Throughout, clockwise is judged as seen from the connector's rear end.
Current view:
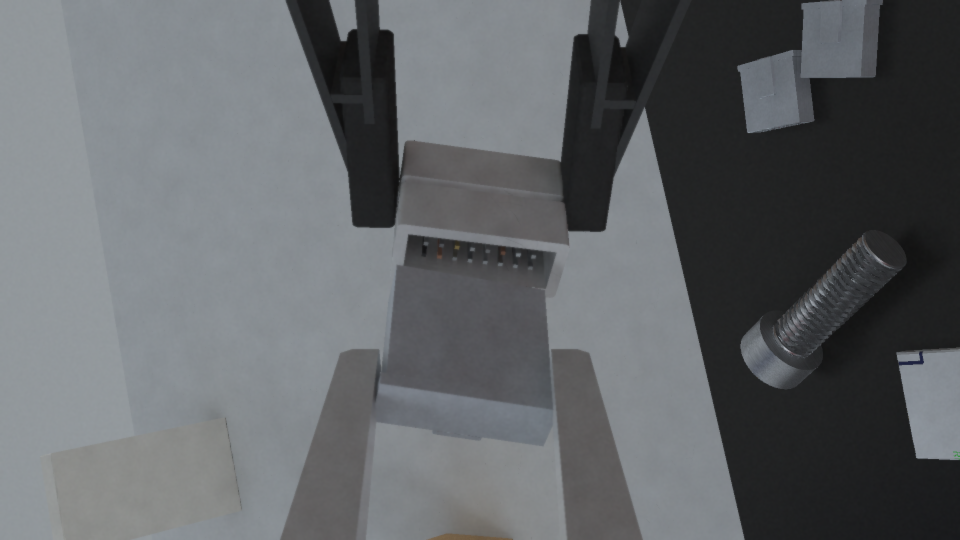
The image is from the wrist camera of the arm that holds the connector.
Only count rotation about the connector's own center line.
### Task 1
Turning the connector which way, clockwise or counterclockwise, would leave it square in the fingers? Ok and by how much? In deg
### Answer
13° counterclockwise

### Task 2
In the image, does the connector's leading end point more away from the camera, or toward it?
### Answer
away

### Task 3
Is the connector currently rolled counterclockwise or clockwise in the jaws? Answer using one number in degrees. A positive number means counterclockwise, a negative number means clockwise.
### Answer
-13
